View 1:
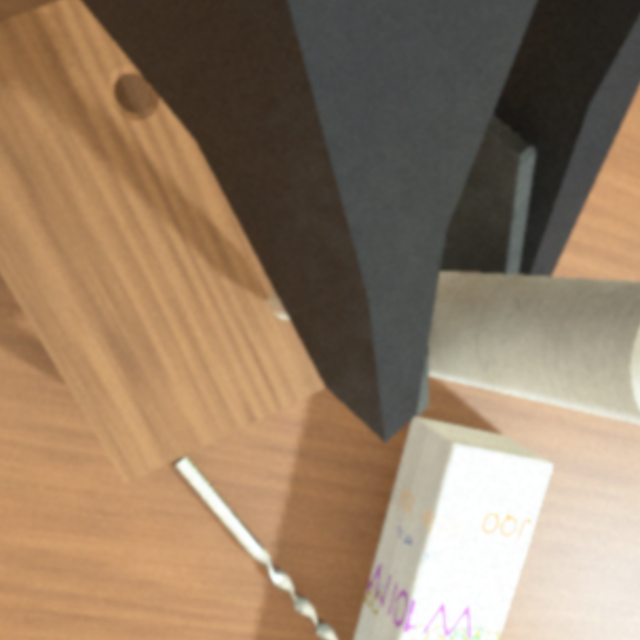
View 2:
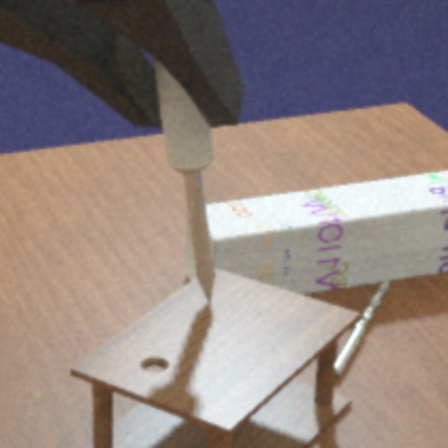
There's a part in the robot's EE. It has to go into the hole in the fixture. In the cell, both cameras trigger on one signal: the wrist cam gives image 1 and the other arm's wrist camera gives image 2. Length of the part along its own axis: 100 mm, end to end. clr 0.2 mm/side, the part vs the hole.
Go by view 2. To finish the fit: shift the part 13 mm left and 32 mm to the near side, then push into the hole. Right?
Not yet. Tilt the part's back end 8° right and 3° to the near side, pivoting on its tip. Then make that move, and guide it straight in.

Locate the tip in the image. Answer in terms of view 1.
[268, 300]

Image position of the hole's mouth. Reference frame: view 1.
[133, 93]

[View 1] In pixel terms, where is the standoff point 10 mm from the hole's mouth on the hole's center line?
[142, 90]

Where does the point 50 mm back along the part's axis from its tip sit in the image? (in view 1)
[411, 320]

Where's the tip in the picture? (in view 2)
[209, 301]

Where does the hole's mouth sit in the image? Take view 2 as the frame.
[154, 364]

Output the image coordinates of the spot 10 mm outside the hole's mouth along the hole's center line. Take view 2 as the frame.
[155, 329]

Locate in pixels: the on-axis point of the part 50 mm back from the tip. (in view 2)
[186, 121]

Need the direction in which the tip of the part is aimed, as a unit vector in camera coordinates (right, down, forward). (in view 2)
[0.16, 0.90, 0.41]

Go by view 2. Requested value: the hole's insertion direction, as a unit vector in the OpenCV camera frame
[0.03, 0.88, 0.48]

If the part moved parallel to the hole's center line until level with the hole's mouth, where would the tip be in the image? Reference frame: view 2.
[209, 302]

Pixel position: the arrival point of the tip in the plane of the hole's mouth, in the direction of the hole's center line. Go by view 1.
[268, 300]

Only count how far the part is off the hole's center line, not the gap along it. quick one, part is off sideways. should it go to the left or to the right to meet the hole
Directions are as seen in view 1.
to the left

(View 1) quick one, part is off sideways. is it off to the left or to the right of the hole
to the right
